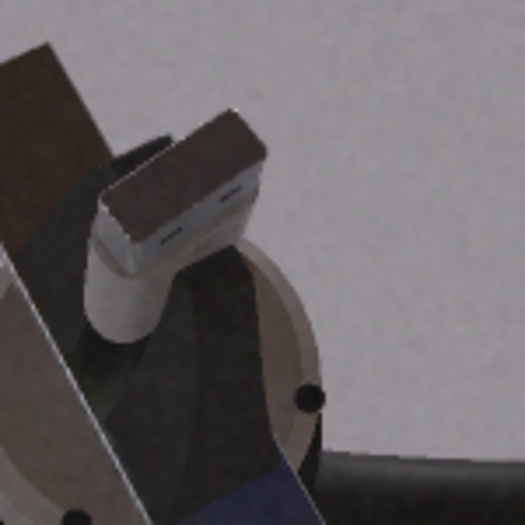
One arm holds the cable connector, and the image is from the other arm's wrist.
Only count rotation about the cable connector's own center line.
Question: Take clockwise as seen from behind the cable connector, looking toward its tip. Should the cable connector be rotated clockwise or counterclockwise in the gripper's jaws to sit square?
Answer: Counterclockwise
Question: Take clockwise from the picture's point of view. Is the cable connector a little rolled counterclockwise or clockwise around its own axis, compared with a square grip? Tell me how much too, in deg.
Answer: 8.6° counterclockwise
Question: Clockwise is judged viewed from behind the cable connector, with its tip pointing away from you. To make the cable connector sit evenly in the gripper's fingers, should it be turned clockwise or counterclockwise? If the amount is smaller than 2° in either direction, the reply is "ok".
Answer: Counterclockwise
